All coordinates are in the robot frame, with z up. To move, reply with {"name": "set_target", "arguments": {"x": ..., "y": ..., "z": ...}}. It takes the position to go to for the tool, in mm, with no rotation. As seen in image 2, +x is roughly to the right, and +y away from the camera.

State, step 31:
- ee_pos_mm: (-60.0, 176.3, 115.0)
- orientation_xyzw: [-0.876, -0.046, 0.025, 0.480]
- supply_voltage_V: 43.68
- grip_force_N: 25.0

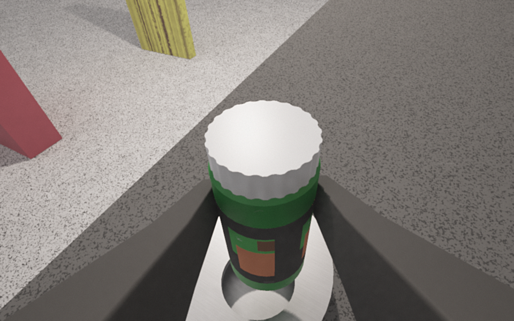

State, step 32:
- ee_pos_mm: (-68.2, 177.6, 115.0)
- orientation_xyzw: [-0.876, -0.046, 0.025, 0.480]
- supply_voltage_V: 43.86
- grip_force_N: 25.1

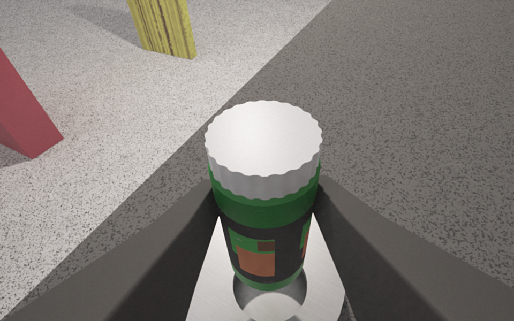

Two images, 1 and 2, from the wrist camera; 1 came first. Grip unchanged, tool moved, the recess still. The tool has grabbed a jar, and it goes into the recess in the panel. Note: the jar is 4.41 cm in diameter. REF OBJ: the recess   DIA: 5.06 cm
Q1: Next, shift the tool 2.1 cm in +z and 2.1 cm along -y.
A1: {"name": "set_target", "arguments": {"x": -68.2, "y": 156.6, "z": 136.0}}
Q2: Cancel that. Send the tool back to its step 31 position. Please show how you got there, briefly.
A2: Now at (-68.2, 177.6, 115.0)
Move by (8.2, -1.3, 0.0)
x: -68.2 + 8.2 = -60.0
y: 177.6 - 1.3 = 176.3
z: 115.0 + 0.0 = 115.0
So: {"name": "set_target", "arguments": {"x": -60.0, "y": 176.3, "z": 115.0}}
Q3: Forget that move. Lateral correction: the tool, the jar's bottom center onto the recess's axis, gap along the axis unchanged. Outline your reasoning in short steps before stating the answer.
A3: Now at (-68.2, 177.6, 115.0)
Move by (1.4, -2.6, 0.0)
x: -68.2 + 1.4 = -66.8
y: 177.6 - 2.6 = 175.0
z: 115.0 + 0.0 = 115.0
So: {"name": "set_target", "arguments": {"x": -66.8, "y": 175.0, "z": 115.0}}
